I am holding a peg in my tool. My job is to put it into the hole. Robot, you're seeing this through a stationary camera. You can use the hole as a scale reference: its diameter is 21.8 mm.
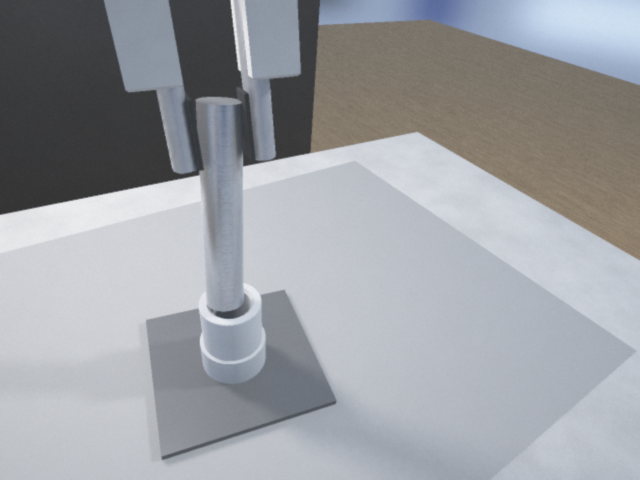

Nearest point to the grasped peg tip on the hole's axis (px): (230, 299)
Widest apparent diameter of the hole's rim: 41 px
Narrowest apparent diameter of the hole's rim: 29 px

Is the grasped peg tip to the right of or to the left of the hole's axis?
Left

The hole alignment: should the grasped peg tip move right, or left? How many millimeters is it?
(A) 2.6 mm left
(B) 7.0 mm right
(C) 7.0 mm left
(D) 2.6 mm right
D
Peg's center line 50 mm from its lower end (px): (222, 213)
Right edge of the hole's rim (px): (250, 299)
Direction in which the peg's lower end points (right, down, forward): [-0.07, 0.89, 0.44]
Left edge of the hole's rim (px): (209, 304)
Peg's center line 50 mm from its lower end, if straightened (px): (218, 223)

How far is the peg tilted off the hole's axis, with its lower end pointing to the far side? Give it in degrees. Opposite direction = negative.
-10

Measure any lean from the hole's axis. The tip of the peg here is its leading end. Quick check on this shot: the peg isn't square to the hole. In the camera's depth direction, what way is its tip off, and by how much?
Toward the camera, 10°
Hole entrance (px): (230, 301)

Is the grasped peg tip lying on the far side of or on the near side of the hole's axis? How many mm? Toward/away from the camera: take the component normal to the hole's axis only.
Near side, 0.5 mm
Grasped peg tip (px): (225, 300)
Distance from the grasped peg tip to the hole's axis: 2.7 mm
